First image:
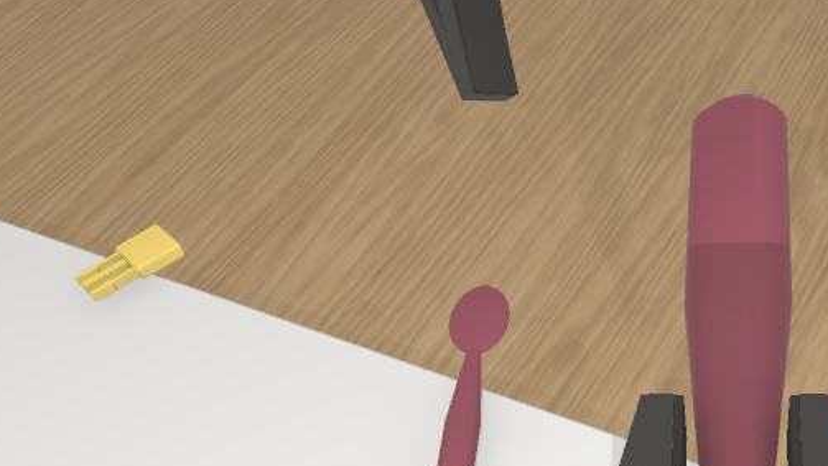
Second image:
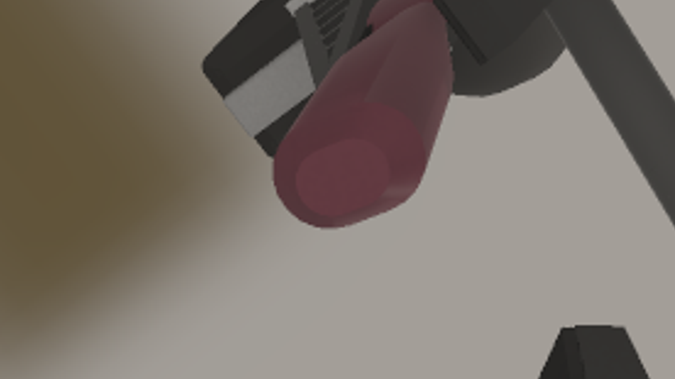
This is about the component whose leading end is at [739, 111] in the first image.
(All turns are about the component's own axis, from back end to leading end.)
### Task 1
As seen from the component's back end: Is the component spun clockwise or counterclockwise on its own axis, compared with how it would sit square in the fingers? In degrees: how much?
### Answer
counterclockwise, 14.0°
